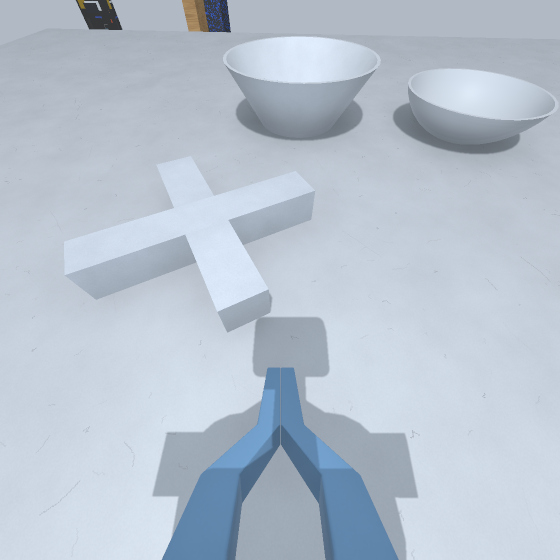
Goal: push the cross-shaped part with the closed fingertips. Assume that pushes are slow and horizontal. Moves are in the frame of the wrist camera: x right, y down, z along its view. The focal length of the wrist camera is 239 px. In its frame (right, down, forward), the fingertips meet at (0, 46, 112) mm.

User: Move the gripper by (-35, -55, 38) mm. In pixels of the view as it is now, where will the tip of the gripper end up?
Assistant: (224, 265)

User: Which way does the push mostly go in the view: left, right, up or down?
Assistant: up

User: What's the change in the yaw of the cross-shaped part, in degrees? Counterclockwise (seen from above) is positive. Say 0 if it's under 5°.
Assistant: 0

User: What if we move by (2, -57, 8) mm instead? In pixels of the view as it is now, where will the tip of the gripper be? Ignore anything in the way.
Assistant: (284, 257)

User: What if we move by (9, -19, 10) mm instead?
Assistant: (297, 331)

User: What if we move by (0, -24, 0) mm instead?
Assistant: (280, 325)
